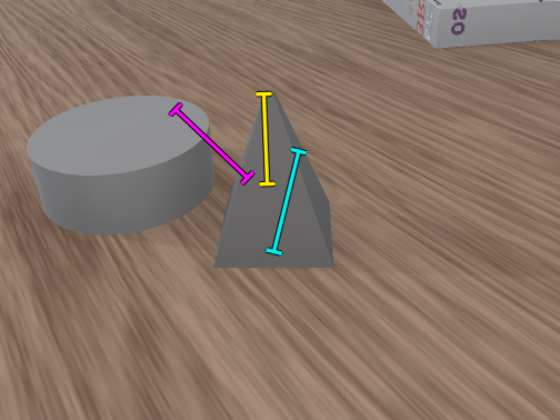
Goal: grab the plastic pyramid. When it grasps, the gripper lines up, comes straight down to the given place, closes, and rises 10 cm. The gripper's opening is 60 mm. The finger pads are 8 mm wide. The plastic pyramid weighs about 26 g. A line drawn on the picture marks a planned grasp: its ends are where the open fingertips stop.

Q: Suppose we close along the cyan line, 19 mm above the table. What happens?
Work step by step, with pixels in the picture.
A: Open fingertips: (273, 251) and (298, 151)
Way in: clear.
The fingers overlap it by 33 mm from their tips.
Width at the pads: 25 mm
Once gripped, the pads press on it about 20° from head-on.
Weight: about 26 g
Center of mass: (274, 198), 6 mm horizontally from the middle of where it's gripped
The pads can hold that.
Answer: It's held firmly, and lifts cleanly.
